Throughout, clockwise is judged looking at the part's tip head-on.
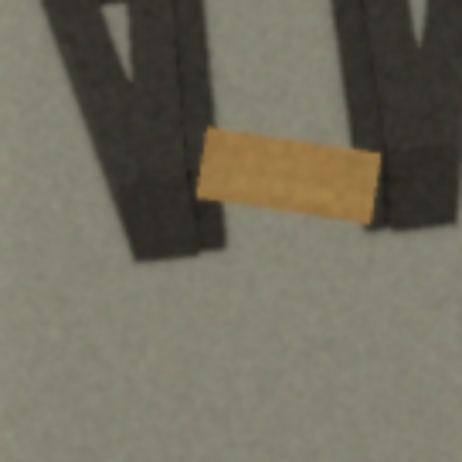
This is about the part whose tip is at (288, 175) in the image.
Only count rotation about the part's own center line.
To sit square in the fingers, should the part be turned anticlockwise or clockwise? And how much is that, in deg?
Anticlockwise, 16 degrees
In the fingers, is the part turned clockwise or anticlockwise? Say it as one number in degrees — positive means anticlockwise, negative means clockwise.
-16
